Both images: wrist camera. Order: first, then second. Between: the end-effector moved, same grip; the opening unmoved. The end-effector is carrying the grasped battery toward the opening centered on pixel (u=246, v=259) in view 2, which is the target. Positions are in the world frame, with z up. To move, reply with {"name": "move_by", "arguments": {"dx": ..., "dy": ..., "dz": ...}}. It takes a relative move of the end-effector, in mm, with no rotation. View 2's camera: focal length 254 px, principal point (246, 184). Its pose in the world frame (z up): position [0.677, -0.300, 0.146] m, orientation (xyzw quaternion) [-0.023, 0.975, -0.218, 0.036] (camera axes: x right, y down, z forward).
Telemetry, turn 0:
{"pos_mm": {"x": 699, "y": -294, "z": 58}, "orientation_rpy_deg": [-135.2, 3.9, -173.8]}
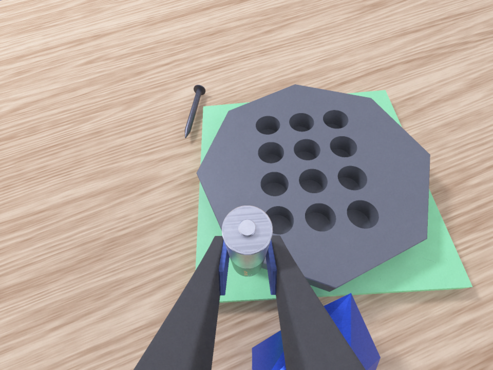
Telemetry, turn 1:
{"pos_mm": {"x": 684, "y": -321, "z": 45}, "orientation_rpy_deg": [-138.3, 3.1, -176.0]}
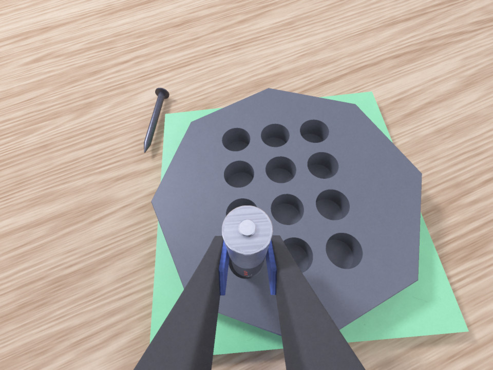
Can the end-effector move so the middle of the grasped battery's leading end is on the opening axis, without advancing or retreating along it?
{"name": "move_by", "arguments": {"dx": 1, "dy": 0, "dz": 0}}
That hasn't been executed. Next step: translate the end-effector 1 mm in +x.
{"name": "move_by", "arguments": {"dx": 1, "dy": 0, "dz": 0}}
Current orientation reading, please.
[-138.3, 3.1, -176.0]
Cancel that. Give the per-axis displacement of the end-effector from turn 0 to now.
{"x": -15, "y": -27, "z": -13}
